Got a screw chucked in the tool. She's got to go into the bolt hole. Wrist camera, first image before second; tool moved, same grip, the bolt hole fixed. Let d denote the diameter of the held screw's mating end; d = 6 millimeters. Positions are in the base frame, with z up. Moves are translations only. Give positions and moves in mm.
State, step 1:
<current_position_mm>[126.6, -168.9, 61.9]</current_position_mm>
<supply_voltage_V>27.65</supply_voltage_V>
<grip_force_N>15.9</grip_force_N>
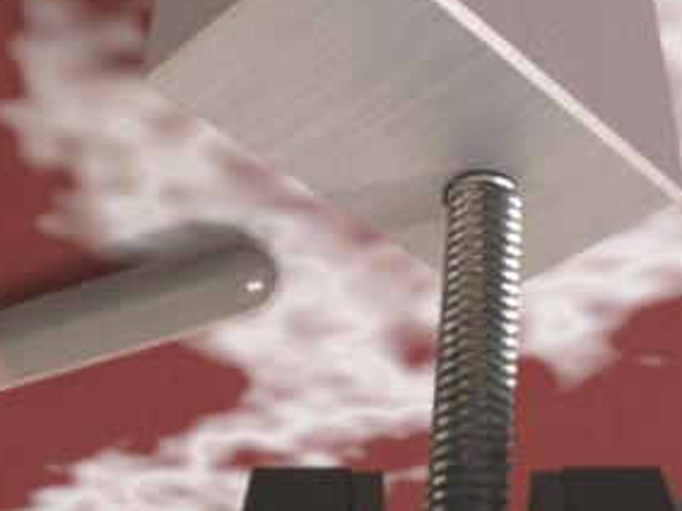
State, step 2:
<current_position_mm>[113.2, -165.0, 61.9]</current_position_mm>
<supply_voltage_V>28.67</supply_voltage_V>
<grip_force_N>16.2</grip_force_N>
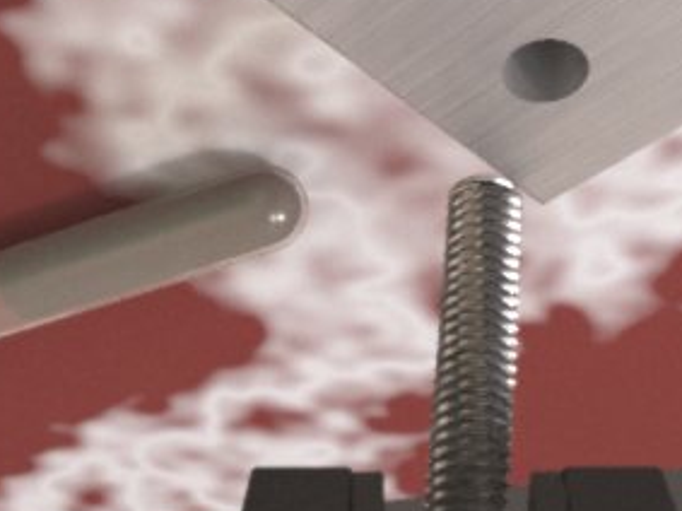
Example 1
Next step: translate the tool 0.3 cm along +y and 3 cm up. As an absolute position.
[113.2, -162.0, 91.9]
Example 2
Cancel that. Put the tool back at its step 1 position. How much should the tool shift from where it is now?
[13.4, -3.9, 0.0]
